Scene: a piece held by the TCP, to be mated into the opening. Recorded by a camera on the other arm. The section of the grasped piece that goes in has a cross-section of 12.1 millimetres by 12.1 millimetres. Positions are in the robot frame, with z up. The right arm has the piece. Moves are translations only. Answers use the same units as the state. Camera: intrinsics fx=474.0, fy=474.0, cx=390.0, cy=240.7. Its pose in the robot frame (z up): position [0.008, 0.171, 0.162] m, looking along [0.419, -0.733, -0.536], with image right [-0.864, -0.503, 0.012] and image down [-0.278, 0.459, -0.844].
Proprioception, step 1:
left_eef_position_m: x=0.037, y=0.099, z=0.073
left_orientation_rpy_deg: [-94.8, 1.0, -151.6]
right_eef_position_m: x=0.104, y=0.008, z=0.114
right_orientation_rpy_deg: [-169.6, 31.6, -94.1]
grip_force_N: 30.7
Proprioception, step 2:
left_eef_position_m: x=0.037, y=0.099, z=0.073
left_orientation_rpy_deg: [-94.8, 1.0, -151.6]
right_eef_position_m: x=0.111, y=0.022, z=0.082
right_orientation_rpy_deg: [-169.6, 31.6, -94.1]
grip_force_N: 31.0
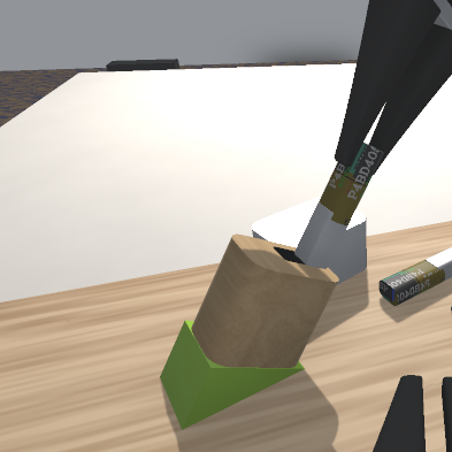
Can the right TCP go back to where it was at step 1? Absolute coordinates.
x=0.104, y=0.008, z=0.114
